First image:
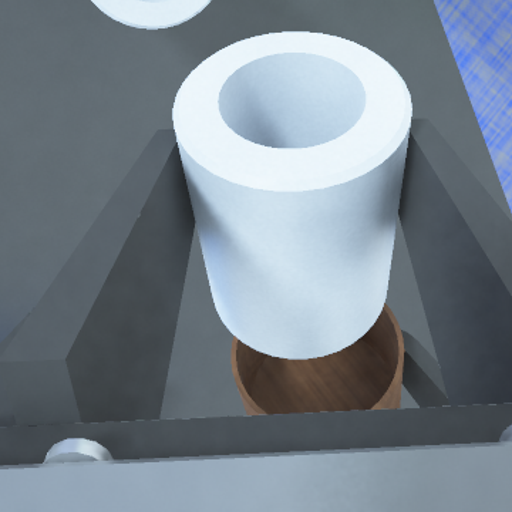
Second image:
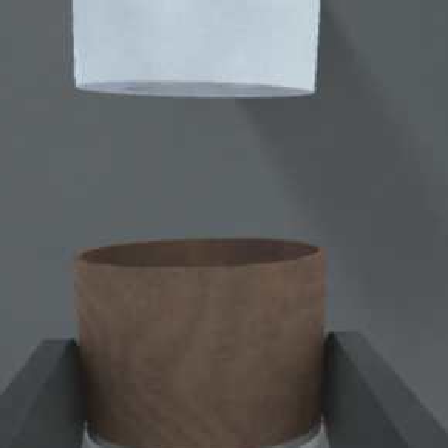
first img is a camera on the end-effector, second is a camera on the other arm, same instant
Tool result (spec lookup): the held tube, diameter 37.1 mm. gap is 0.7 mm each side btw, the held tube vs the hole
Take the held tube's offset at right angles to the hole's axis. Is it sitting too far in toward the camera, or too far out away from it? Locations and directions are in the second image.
Too far out away from it

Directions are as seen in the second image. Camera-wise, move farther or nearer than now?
Nearer

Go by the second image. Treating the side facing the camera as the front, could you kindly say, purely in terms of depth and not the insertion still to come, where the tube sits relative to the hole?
Behind it

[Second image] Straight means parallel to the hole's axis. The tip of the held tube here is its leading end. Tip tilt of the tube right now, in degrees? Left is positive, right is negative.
+2.6°

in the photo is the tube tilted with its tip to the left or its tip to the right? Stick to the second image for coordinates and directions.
left

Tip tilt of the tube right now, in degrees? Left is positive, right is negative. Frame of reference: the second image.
+2.6°

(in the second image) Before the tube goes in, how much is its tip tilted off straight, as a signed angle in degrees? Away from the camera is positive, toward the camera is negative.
+2.1°
